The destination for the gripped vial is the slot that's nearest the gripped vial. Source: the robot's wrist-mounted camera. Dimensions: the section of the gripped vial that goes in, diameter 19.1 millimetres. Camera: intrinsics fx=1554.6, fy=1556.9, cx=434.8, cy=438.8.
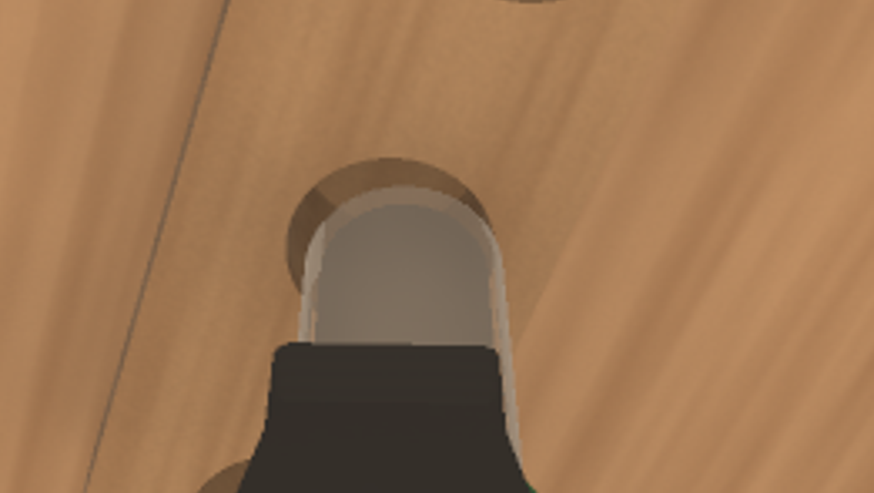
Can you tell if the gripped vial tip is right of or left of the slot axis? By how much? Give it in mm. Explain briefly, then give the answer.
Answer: Tip at (404,269), slot at (390,252)
Gap along the axis ≈ 3.7 mm
Pushed straight in, it lands at (404,249)
Its miss has a component of 13.6 px right
Scale that way ≈ 10.14 px/mm
Offset = 13.6 / 10.14 = 1.3 mm
=> right, 1.3 mm

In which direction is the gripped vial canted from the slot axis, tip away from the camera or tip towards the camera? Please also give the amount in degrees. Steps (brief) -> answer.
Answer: Tip at (404,269)
10 mm back along its center line: (404,326)
If it were straight, that would be at (404,326)
The difference has a component of 0.0 px away from the camera
At about 9.13 px/mm, that's 0.0 / 9.13 = 0.0 mm
Its back end leans asin(0.0 / 10) = 0° that way
=> 0 degrees

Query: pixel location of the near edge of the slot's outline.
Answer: (390,157)

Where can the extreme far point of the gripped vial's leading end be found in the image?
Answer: (403,342)

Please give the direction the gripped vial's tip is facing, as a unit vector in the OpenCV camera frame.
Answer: [-0.02, -0.61, 0.79]

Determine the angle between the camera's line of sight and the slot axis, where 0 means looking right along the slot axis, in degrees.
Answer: 31 degrees

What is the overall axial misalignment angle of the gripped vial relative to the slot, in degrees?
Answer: 0 degrees
